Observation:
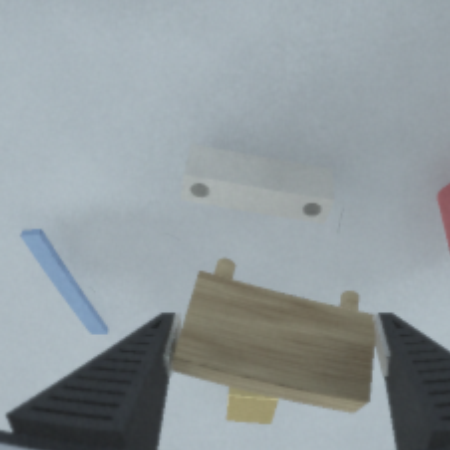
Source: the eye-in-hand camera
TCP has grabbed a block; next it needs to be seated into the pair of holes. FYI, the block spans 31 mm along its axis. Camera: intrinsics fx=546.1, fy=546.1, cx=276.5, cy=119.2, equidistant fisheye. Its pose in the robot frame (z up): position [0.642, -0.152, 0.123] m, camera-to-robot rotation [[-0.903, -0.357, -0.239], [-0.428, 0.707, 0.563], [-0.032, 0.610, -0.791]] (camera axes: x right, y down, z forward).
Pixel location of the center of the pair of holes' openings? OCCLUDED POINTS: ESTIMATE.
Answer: (256, 200)
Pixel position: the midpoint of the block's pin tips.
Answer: (289, 278)
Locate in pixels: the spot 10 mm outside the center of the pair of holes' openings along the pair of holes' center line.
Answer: (254, 226)
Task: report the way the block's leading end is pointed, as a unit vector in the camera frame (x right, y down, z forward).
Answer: [0.16, -0.66, 0.73]
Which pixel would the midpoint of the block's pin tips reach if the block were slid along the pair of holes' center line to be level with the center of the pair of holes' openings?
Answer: (291, 203)
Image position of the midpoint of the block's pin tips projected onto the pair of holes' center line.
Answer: (250, 275)
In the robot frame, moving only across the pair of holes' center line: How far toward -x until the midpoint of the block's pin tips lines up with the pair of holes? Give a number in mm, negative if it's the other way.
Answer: -9.4
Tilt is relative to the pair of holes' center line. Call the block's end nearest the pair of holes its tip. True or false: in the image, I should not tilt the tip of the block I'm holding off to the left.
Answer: False
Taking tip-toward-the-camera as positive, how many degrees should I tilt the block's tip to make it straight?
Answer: -5 degrees
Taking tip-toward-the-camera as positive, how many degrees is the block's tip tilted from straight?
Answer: 5 degrees
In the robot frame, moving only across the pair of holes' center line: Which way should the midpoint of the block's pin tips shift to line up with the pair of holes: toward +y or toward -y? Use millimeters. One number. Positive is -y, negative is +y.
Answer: -3.4
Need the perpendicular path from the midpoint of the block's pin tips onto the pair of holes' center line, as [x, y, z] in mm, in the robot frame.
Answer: [9.4, 3.4, 0.0]
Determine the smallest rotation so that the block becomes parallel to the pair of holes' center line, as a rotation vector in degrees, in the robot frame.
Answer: [7, -5, 0]
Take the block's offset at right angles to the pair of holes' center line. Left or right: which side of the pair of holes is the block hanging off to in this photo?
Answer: right
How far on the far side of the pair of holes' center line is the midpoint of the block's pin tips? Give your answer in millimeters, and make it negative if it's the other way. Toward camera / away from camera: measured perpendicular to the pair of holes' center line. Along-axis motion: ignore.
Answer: +0.6
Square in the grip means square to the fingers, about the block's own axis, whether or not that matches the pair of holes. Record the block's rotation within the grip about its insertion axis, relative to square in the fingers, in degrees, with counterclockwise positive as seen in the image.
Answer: -13°
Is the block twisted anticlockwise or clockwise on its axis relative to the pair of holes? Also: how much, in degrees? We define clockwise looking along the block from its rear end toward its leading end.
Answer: 2° clockwise
